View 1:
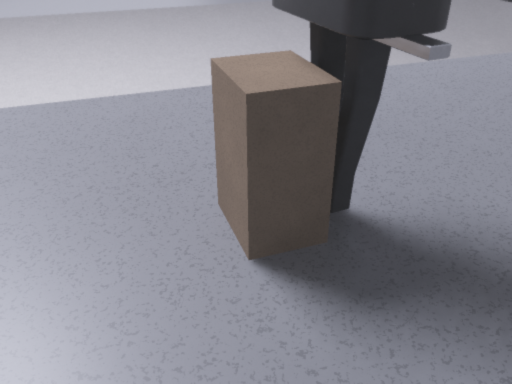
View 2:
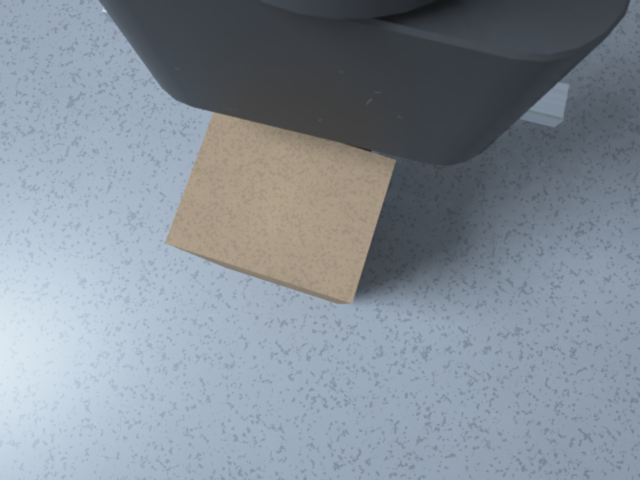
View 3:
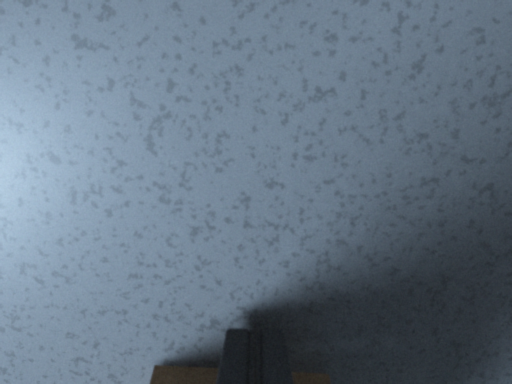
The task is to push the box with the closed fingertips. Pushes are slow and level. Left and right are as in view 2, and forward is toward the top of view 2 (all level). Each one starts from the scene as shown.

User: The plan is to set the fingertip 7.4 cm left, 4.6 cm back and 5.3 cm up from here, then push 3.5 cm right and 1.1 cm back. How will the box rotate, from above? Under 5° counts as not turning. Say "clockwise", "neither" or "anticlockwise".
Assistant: anticlockwise

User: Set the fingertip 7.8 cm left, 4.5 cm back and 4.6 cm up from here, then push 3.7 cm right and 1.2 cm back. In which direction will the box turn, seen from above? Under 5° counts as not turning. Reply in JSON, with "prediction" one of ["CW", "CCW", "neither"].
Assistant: {"prediction": "CCW"}

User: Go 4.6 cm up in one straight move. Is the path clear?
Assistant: Yes.

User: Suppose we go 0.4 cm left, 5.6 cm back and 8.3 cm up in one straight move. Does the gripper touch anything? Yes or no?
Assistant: Yes

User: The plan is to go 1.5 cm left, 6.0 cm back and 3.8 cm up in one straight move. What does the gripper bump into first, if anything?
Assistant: The box
